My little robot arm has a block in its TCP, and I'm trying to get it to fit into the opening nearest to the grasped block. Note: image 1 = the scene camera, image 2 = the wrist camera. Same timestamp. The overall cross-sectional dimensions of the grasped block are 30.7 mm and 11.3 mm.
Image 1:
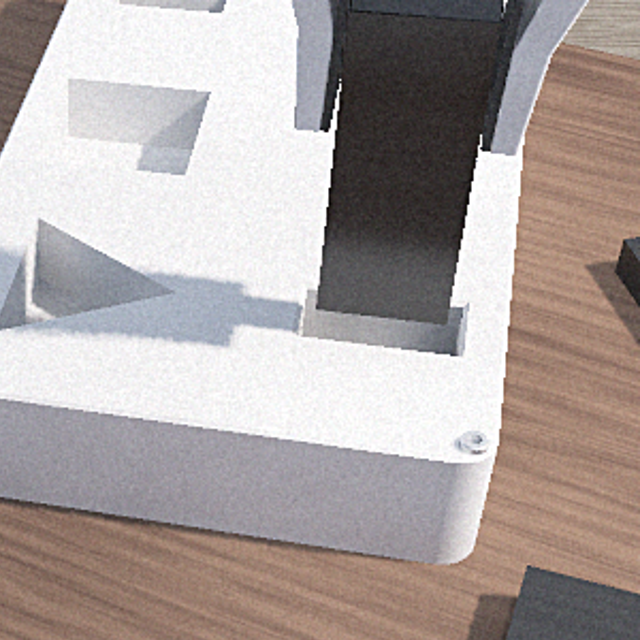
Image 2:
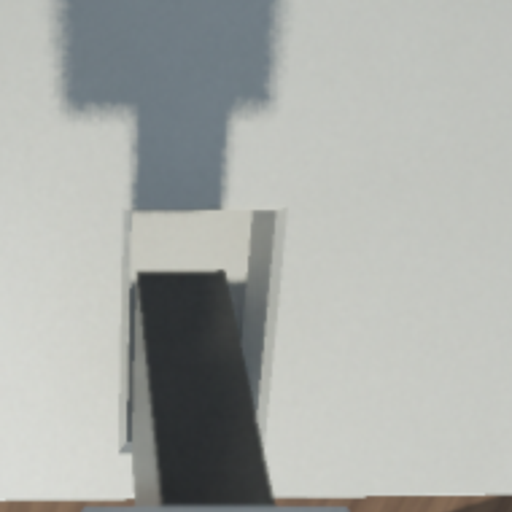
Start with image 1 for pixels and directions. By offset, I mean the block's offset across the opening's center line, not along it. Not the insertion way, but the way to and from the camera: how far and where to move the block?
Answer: 3.6 mm farther from the camera
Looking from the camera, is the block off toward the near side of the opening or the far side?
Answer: Near side
